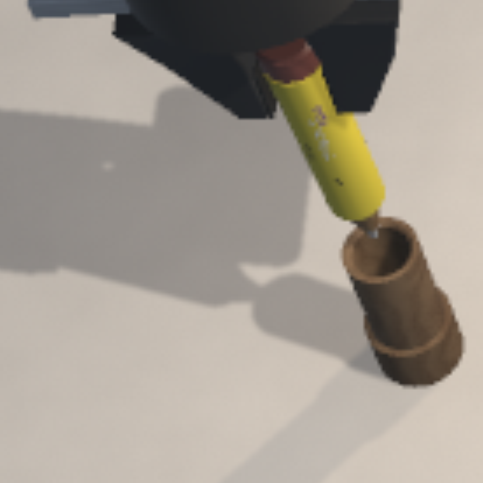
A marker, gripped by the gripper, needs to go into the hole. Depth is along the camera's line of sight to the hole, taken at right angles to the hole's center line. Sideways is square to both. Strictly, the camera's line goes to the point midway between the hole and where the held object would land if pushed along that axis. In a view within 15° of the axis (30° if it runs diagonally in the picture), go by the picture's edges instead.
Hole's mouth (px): (380, 249)
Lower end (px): (375, 235)
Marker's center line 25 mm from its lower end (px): (353, 188)
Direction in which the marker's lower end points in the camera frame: [0.10, 0.46, 0.88]
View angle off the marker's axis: 33°
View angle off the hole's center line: 35°
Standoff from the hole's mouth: 5.8 mm
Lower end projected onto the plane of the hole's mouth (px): (379, 247)
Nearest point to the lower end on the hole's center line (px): (375, 238)
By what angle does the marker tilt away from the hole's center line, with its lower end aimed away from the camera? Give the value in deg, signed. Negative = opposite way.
3
